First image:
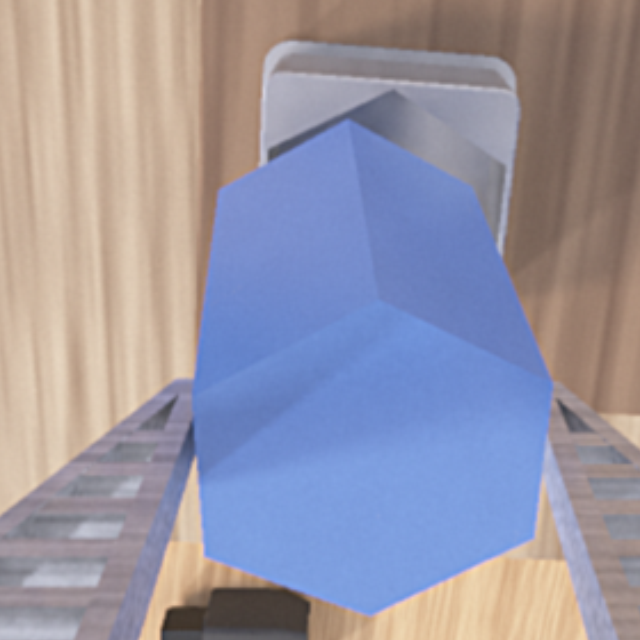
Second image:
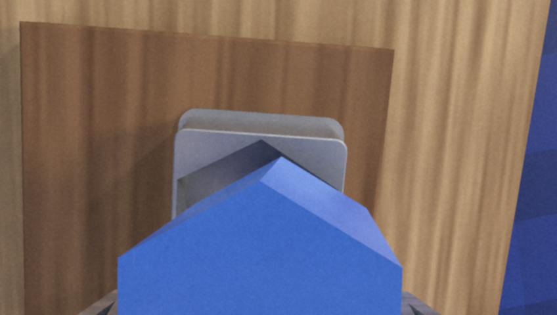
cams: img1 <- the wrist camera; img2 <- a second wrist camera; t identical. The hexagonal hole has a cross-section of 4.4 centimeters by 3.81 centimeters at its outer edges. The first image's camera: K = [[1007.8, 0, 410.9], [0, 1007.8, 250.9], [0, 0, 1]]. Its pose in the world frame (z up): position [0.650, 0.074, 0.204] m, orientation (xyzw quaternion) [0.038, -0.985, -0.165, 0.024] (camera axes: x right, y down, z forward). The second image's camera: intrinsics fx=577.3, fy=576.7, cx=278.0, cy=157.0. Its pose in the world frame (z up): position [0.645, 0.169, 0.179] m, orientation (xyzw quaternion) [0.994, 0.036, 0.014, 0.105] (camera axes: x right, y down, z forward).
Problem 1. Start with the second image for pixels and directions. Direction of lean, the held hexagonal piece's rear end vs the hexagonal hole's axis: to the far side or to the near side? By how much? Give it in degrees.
8° to the near side
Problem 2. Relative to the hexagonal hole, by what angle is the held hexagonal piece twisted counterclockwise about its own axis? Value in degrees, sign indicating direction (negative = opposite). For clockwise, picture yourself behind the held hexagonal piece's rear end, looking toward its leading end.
3
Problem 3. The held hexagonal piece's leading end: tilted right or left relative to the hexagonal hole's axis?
right
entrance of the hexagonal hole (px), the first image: (383, 223)
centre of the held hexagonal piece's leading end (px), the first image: (346, 252)
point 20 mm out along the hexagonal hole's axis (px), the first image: (384, 264)
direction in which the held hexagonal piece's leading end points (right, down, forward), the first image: [-0.11, -0.46, 0.88]
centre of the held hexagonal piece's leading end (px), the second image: (279, 254)
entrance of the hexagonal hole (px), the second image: (255, 229)
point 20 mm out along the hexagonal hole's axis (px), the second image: (253, 261)
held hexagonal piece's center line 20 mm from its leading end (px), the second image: (272, 279)
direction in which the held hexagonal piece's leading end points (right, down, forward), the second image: [0.06, -0.06, 1.00]
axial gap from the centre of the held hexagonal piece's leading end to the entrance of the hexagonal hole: 15.4 mm
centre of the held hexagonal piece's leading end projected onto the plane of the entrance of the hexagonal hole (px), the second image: (278, 230)
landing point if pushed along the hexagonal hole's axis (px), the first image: (349, 221)
